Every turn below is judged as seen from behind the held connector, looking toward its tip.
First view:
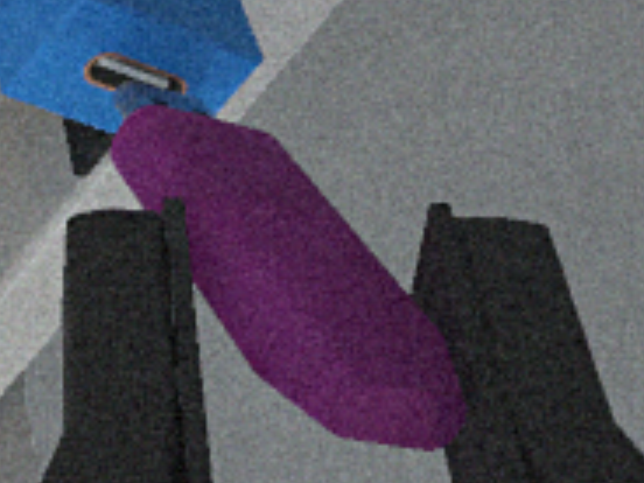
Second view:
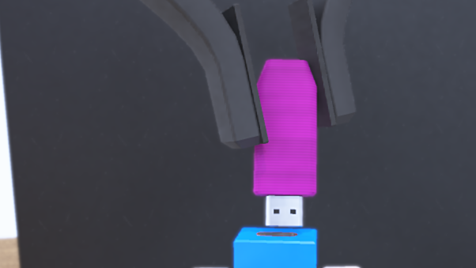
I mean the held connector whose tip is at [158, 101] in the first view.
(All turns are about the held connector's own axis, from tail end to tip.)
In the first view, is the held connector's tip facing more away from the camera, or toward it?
away
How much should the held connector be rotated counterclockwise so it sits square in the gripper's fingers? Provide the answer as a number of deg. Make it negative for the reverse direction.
22.5
